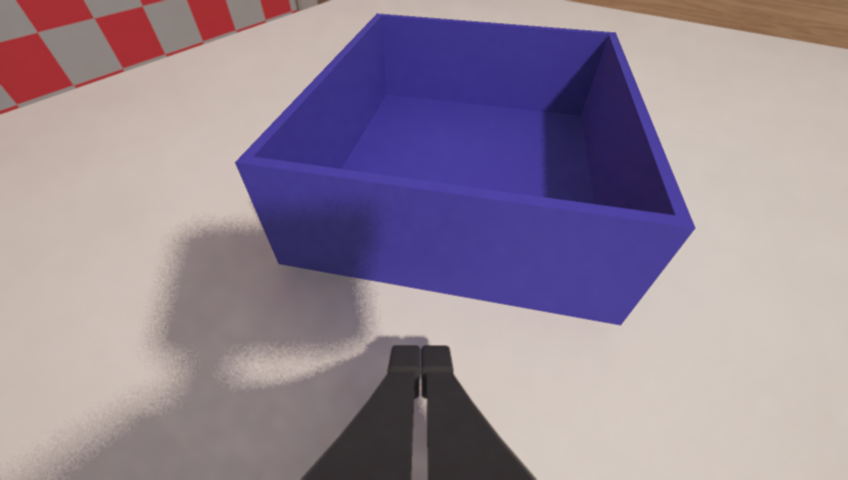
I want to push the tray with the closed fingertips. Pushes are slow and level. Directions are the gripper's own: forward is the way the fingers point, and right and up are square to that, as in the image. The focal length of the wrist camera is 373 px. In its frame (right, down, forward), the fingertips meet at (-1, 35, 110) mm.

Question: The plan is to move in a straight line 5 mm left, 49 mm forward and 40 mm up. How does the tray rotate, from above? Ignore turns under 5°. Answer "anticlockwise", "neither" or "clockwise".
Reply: clockwise
